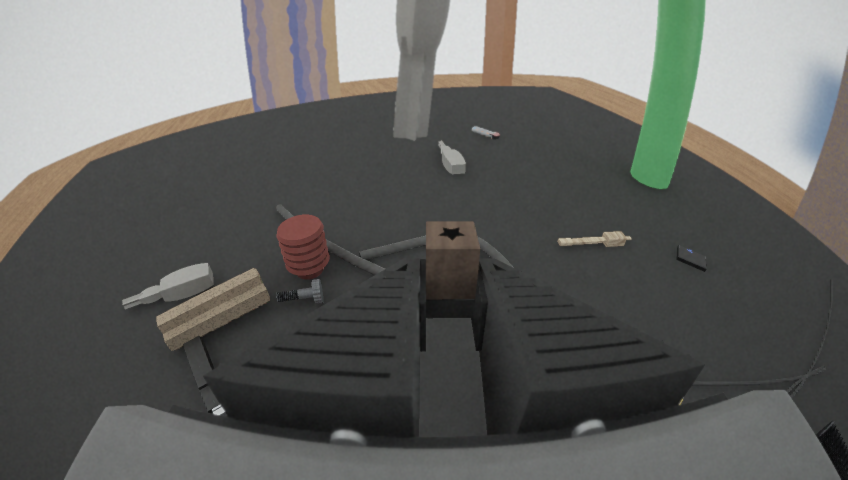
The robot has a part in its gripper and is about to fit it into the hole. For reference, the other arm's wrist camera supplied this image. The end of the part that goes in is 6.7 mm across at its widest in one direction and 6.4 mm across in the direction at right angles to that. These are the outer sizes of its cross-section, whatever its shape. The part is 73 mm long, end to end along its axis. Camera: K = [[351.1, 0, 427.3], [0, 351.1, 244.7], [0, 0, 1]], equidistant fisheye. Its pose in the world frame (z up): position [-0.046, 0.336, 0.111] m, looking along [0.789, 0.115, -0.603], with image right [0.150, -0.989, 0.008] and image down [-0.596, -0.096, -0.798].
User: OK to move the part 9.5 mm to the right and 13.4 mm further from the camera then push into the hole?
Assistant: No. Swing the part's tail end 6° to the left, pivoting on its tip. Twist it 23° clockwise, as seen from its tail end. Then make that move, and guide it straight in.

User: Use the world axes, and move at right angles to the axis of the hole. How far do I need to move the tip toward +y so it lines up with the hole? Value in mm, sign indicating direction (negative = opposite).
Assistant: -7.7

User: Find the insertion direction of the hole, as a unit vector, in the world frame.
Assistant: [-0.08, -0.02, -1.00]

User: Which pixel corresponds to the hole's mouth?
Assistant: (451, 233)

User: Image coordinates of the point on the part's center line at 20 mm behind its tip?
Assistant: (418, 29)

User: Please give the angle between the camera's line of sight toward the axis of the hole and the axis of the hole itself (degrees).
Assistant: 60°

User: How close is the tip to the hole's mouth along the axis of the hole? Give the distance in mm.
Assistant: 29.0 mm

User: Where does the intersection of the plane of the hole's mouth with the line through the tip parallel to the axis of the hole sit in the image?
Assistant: (411, 262)

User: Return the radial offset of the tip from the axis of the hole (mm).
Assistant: 16.5 mm
